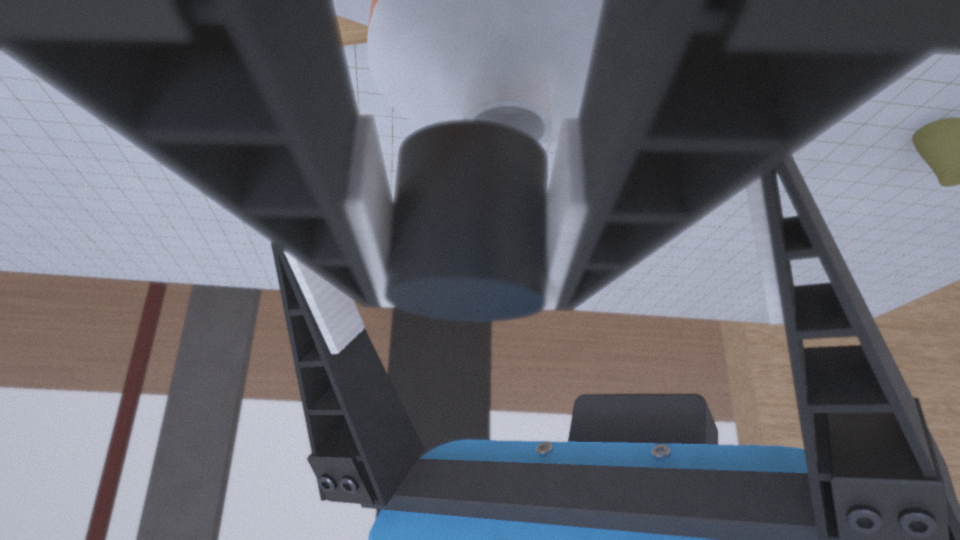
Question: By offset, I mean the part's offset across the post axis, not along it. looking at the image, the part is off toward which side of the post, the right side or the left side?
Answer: the left side
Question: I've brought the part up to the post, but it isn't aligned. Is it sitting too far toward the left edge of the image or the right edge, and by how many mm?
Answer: The left edge, 6 mm
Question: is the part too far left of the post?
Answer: yes
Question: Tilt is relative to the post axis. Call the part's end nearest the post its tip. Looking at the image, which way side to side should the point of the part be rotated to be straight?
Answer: Left
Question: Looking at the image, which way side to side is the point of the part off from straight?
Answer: Right
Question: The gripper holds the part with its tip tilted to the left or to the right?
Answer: The tip is tilted to the right.
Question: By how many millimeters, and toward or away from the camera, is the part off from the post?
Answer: 16 mm toward the camera.
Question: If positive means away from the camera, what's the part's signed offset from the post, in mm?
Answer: -16 mm
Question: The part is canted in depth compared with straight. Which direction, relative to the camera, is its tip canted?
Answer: Toward the camera
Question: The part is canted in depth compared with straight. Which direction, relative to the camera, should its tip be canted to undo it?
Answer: Away from the camera
